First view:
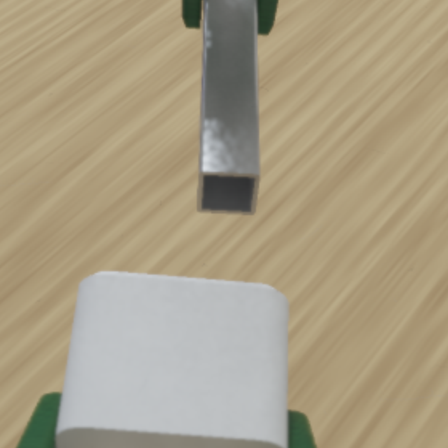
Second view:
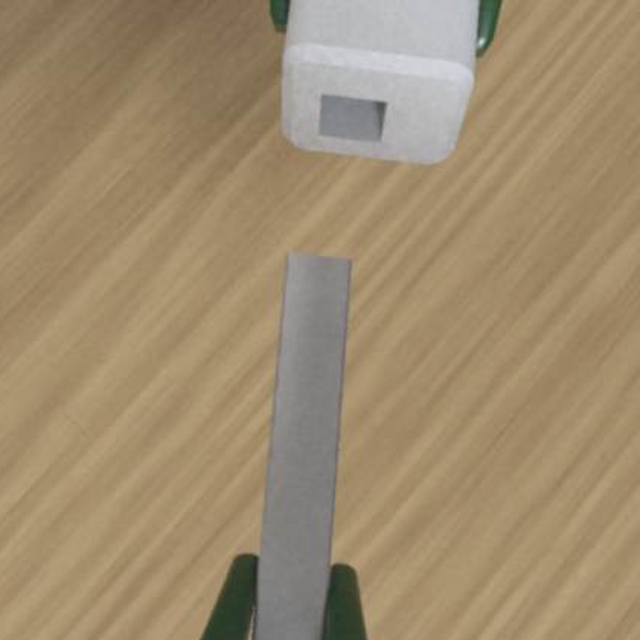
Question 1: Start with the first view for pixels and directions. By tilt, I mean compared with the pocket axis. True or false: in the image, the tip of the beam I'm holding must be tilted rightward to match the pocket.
False
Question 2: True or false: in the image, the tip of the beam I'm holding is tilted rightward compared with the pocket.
True
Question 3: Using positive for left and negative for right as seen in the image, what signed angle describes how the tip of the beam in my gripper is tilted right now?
-2°
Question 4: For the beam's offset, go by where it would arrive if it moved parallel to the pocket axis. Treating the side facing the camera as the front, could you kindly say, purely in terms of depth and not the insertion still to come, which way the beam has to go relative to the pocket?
Toward the front
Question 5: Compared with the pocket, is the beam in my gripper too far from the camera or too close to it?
It's too far from the camera.
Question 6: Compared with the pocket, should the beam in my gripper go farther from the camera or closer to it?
It should go closer to the camera.
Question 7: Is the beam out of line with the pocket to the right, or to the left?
right
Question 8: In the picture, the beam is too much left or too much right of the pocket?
Too much right
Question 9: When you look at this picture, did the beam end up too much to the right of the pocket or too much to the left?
right
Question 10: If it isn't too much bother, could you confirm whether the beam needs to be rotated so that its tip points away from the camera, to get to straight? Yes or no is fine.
Yes
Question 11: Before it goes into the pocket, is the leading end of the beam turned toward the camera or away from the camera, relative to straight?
toward
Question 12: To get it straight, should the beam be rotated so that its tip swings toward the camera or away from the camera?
Away from the camera
